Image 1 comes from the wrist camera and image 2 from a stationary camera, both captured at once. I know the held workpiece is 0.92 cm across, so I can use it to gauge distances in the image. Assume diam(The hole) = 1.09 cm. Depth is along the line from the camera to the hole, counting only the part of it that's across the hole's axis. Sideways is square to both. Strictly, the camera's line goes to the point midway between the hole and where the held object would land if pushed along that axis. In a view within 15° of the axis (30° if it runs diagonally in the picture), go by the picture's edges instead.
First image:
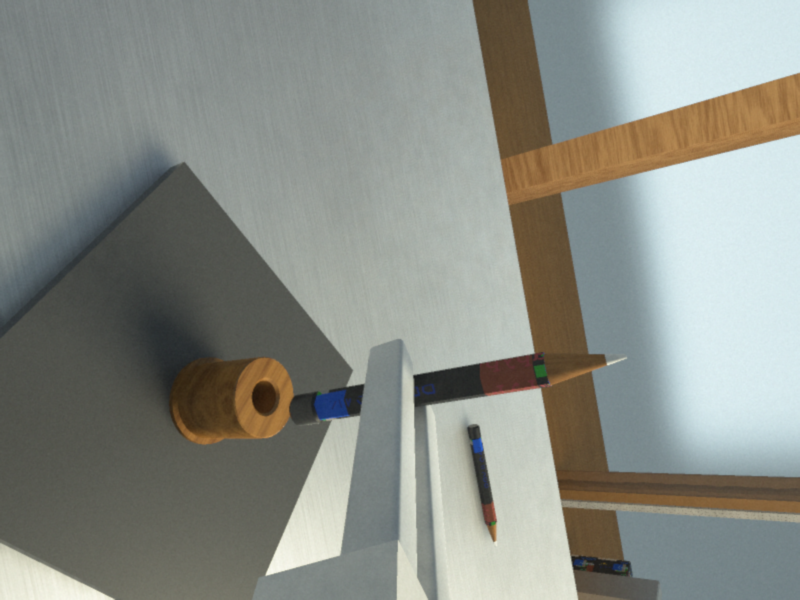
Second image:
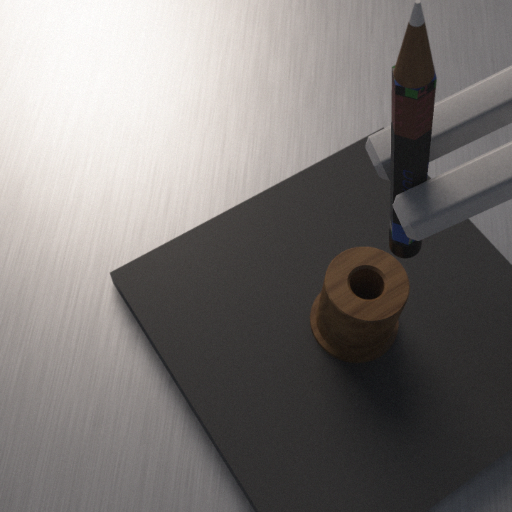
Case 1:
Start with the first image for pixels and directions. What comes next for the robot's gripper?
Tilt the held workpiece's tail end 6° toward the bottom of the picture and 9° to the near side, pivoting on its leading end. Move the held workpiece 5 mm toward the top of the picture and 7 mm to the far side. Then push it straight in.
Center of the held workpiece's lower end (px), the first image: (296, 410)
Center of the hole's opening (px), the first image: (266, 396)
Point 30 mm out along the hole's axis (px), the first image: (337, 392)
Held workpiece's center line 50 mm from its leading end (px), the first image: (455, 384)
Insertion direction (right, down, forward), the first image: [-0.85, 0.14, 0.51]
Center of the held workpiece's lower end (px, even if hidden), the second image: (405, 245)
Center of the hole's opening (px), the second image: (367, 282)
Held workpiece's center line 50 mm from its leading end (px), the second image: (410, 144)
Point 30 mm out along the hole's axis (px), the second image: (385, 233)
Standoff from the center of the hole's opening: 19 mm
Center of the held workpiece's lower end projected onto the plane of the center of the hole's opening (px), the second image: (392, 276)
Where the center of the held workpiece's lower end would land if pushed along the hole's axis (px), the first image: (250, 412)
